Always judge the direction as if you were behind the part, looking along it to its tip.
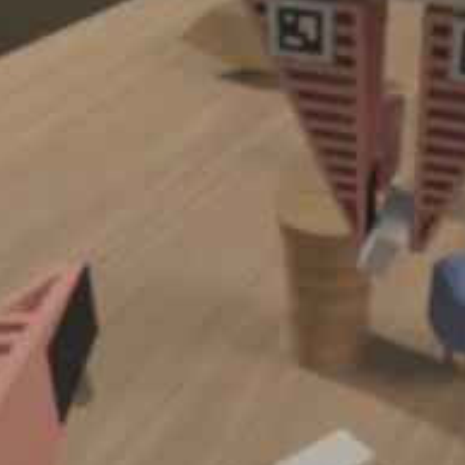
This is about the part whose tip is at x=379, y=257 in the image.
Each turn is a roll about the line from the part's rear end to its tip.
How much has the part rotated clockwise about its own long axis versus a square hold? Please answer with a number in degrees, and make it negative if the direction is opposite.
-19

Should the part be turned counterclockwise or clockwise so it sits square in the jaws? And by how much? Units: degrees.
clockwise, 19°
